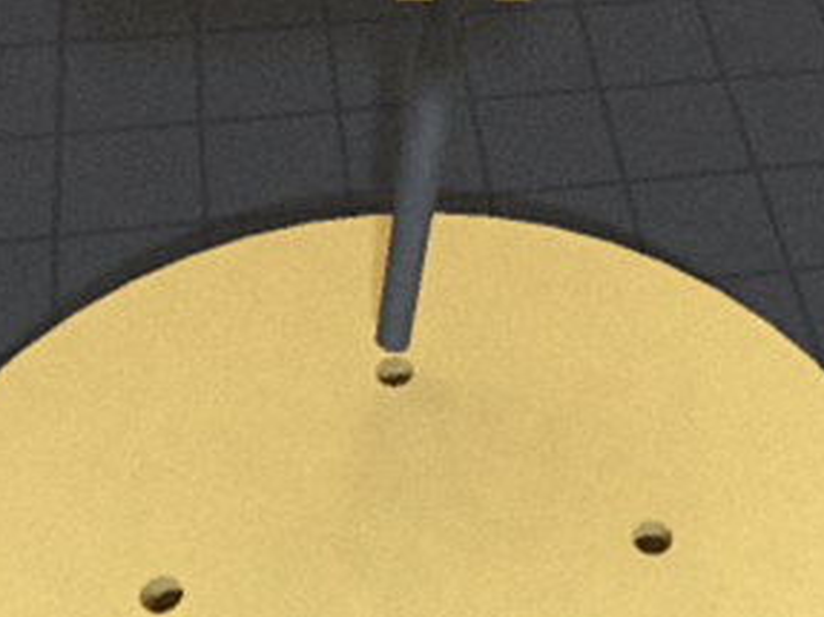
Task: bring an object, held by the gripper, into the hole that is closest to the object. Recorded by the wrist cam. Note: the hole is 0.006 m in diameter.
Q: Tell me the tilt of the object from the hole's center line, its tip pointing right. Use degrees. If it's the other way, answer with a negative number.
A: -18
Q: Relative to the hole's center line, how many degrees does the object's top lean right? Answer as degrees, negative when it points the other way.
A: 18
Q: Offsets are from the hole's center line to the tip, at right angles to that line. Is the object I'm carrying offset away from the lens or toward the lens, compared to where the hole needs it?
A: It's offset toward the lens.
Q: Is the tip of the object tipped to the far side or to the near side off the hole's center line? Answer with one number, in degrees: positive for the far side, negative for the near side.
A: -8
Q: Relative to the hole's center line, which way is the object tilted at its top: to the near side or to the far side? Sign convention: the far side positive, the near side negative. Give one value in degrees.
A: 8
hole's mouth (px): x=394, y=371
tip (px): x=392, y=344
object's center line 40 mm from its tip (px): x=438, y=58
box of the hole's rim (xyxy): [375, 356, 414, 386]
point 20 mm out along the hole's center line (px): x=371, y=271
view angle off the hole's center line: 41 degrees
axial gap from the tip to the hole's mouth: 7 mm
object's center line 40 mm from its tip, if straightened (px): x=333, y=85
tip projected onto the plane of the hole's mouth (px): x=399, y=377
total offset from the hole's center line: 1 mm
